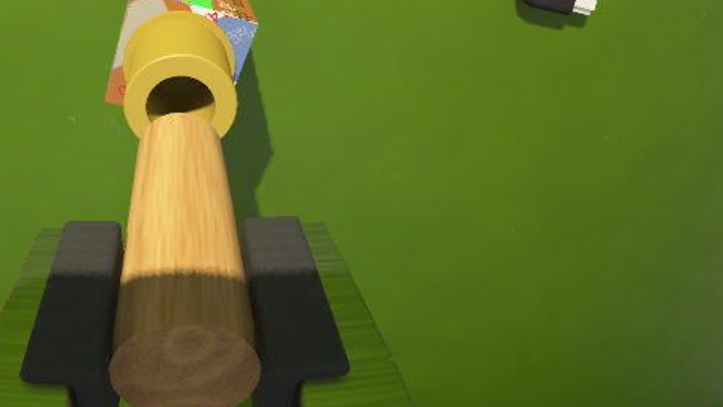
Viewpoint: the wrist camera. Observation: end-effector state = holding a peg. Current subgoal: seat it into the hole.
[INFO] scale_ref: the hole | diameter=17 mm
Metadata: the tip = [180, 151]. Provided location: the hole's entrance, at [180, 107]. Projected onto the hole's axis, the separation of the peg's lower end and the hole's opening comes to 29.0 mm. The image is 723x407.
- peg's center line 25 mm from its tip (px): [181, 223]
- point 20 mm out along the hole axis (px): [182, 152]
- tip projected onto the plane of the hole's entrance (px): [177, 84]
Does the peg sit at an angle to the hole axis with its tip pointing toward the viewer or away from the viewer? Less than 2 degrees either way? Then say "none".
away
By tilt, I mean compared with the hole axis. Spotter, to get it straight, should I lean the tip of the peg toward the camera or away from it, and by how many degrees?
Toward the camera, 8°
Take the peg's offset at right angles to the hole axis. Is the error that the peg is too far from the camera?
No
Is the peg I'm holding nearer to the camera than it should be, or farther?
It's nearer than it should be.
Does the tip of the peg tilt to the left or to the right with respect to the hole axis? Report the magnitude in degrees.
0 degrees
